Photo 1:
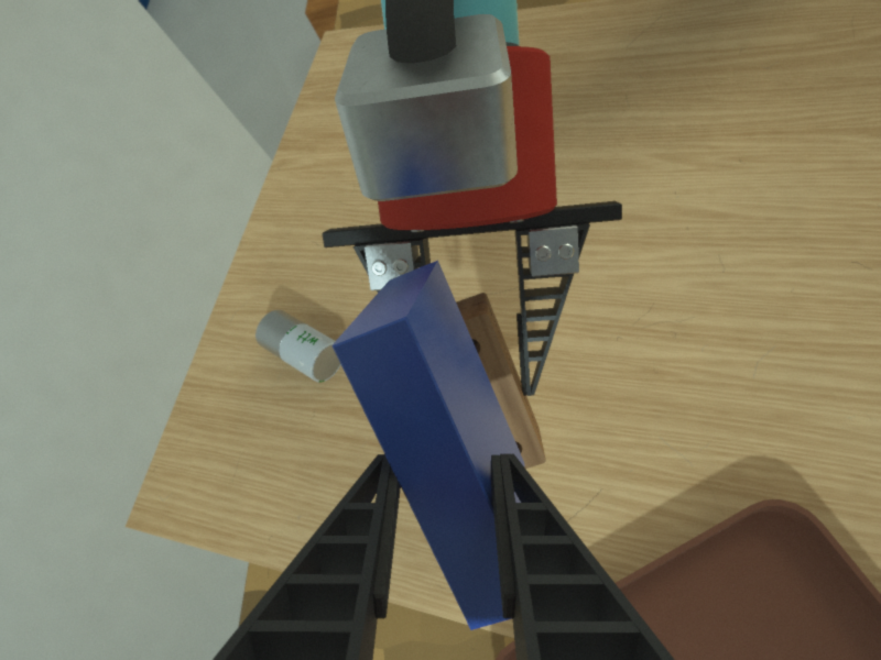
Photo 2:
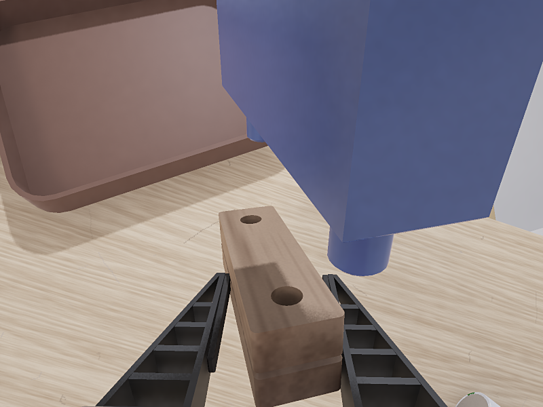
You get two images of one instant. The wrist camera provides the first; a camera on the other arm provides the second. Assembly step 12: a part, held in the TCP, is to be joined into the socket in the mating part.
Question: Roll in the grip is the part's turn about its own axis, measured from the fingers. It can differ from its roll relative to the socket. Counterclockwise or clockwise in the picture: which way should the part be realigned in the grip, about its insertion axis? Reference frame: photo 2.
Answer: clockwise
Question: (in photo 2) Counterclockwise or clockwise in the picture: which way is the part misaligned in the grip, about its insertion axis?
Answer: counterclockwise
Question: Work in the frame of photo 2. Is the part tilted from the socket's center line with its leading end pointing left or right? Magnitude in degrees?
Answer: 2° left
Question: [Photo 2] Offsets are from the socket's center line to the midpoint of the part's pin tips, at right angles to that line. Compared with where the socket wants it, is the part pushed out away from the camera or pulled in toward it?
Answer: Pulled in
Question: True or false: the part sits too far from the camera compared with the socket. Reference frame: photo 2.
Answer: False
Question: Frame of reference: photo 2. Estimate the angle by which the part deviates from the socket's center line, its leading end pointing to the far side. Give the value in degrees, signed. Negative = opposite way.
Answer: 8
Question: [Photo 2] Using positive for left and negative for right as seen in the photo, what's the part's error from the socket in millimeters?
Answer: -7.2 mm
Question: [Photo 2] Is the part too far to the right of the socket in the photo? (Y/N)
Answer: Y
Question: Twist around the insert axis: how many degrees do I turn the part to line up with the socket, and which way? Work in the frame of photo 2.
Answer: 2°, clockwise
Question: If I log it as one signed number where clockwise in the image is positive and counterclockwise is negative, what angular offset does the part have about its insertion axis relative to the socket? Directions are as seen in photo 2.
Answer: -2°
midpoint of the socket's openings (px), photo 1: (492, 400)
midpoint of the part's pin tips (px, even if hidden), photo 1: (461, 362)
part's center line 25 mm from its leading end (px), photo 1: (456, 394)
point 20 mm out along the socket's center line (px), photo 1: (494, 430)
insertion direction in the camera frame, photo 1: [0.03, -0.40, 0.91]
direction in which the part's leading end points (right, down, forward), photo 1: [0.08, -0.28, 0.96]
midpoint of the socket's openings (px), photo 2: (265, 249)
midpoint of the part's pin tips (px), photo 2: (295, 179)
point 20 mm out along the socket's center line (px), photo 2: (262, 186)
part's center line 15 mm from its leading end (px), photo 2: (298, 94)
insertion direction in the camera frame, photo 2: [0.03, 0.93, 0.36]
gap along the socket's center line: 32.7 mm
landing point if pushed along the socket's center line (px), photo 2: (296, 327)
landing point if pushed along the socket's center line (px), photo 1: (461, 320)
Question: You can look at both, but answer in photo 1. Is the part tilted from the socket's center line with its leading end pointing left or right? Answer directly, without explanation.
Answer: right
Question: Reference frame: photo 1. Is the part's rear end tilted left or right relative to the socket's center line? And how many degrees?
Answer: 2° left
